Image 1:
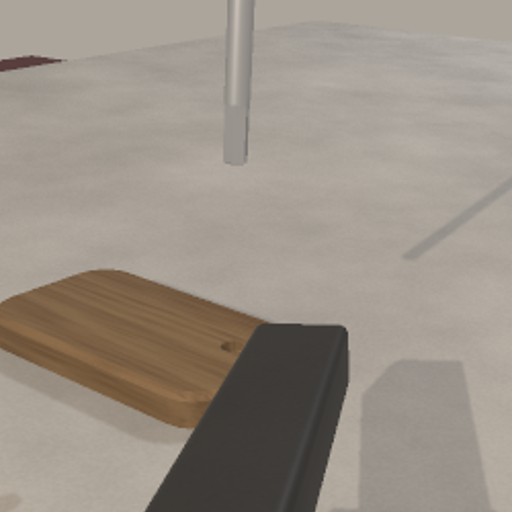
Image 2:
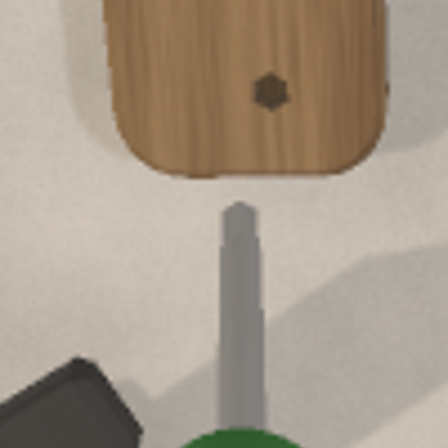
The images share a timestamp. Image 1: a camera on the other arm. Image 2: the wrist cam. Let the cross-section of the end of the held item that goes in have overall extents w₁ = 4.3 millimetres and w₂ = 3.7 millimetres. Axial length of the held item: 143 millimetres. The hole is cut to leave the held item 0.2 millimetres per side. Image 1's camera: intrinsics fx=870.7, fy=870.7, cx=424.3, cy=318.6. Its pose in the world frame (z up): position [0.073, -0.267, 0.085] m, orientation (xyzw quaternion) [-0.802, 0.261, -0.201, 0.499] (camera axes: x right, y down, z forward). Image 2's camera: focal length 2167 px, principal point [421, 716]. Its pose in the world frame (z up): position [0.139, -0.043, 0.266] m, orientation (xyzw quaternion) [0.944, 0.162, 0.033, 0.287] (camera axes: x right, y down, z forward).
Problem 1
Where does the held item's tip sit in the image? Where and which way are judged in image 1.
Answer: [234, 162]

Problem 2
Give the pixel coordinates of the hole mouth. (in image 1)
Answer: [232, 346]

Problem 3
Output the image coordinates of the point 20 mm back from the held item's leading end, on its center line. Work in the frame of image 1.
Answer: [239, 43]

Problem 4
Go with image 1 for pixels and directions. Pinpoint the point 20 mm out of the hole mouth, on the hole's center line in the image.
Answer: [228, 248]

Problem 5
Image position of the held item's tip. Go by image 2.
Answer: [240, 218]

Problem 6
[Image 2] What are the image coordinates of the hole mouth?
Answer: [270, 92]

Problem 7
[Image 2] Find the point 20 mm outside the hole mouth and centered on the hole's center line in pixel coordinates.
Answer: [255, 147]

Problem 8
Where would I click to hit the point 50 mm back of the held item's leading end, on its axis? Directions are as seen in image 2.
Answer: [241, 420]

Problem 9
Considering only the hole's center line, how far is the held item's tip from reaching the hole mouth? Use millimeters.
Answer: 36.5 mm

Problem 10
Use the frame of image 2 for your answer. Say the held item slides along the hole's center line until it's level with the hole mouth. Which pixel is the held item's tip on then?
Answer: [270, 110]

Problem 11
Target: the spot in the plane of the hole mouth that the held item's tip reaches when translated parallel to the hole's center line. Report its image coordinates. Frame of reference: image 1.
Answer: [240, 349]

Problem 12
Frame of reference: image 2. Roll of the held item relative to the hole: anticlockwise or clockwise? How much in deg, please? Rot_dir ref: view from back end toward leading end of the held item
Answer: Hard to tell from this view: somewhere between 11° clockwise and 19° anticlockwise. A closer look or another angle would help.

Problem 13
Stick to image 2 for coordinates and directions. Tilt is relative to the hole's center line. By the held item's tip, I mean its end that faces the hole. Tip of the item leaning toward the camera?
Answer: No

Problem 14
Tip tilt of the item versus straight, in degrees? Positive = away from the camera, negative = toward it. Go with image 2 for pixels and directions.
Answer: +2°

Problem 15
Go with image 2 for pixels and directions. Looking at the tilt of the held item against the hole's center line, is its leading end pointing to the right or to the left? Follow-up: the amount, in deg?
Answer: left, 5°

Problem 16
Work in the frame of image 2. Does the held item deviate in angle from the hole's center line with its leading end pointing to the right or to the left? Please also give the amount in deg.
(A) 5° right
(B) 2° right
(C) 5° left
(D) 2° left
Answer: C

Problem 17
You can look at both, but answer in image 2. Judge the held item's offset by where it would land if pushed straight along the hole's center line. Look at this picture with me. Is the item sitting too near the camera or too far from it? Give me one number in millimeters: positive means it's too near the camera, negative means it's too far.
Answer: -2.2 mm

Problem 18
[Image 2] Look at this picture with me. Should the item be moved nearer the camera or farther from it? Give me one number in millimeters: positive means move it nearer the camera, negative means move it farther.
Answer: +2.2 mm

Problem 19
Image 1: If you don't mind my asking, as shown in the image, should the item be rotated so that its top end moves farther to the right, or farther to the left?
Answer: Its top end should move 4° farther to the left.

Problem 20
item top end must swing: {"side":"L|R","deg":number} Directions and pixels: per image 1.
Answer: {"side":"L","deg":4}

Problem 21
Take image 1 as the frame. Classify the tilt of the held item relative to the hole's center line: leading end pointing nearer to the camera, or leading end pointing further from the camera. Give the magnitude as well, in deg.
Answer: nearer, 4°

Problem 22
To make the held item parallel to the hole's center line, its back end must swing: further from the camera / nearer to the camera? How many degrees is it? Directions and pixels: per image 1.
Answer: nearer, 4°
